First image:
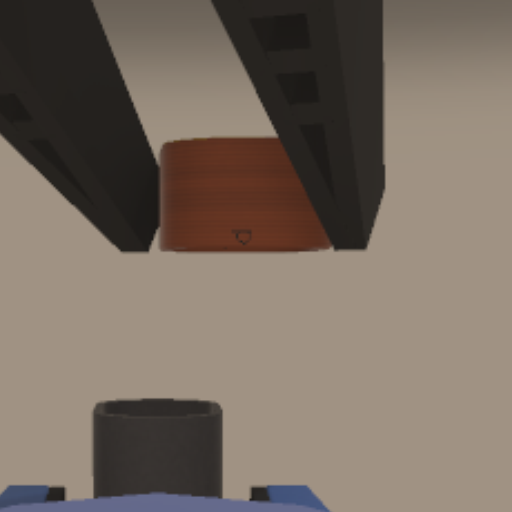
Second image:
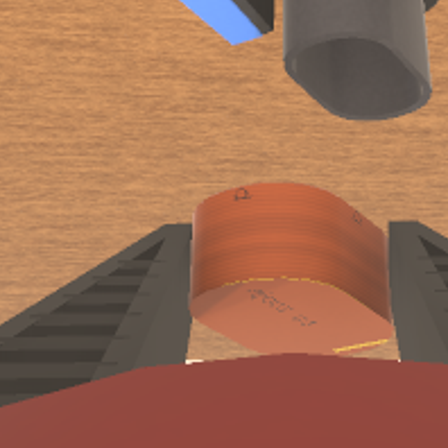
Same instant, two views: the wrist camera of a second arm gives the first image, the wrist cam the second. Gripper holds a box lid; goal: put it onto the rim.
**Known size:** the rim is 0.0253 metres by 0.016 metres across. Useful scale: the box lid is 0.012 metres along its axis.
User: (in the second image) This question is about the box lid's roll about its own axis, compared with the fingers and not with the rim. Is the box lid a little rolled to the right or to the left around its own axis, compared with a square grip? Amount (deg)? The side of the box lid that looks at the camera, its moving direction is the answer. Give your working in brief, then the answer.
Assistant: Across its leading end, its midline runs from [226, 244] to [361, 211]
Square in the fingers, that would run from [215, 229] to [369, 227]
So it's rolled about 30° to the left
Final answer: left, 30°

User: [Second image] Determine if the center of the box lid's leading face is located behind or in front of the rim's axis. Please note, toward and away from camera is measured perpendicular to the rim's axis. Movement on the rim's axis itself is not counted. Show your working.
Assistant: The second image: leading end at [292, 228], rim at [359, 79]
The first image: leading end at [242, 250], rim at [157, 407]
Let g be the gap along the axis, d the offset away from the second image's camera, and s the offset to the right in the second image
s ≈ -9.6 mm
In the second image it looks 18.9 mm out along the axis: 0.87 g + 0.49 d + 0.02 s = 18.9
In the first image it looks 19.3 mm out along the axis: 1.0 g + 0.08 d + 0.04 s = 19.3
Solving: g = 19.3 mm, d = 4.7 mm
Final answer: behind

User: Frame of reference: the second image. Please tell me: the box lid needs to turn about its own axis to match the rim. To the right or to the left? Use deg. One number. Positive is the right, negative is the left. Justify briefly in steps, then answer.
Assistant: Across its leading end, its midline runs from [226, 244] to [361, 211]
Matched to the rim, that would run from [225, 243] to [362, 212]
So it's rolled about 2° to the left
Final answer: 2

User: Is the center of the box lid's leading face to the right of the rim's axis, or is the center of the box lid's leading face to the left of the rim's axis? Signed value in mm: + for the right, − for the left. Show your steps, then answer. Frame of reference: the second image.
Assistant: Leading end at [292, 228], rim at [359, 79]
Gap along the axis ≈ 19.4 mm
Pushed straight on, it lands at [290, 96]
Its miss has a component of 68.7 px to the left
Scale that way ≈ 7.17 px/mm
Offset = 68.7 / 7.17 = 9.6 mm
Final answer: -9.6

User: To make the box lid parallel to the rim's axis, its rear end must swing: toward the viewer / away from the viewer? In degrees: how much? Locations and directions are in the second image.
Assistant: 0°

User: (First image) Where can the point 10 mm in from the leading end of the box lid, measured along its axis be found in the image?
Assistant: [243, 166]

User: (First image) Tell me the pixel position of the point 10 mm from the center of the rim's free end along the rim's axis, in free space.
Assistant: [157, 327]

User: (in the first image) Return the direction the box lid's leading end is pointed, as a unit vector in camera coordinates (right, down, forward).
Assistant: [0.00, 0.98, 0.19]

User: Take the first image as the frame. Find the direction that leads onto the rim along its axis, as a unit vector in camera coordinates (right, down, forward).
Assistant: [0.00, 0.98, 0.19]

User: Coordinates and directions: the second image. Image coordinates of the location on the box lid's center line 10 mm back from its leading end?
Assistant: [293, 304]

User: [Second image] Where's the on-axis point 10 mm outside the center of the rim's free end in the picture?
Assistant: [362, 145]

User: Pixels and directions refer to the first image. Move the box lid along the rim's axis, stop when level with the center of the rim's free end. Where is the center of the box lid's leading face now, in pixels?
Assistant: [240, 407]
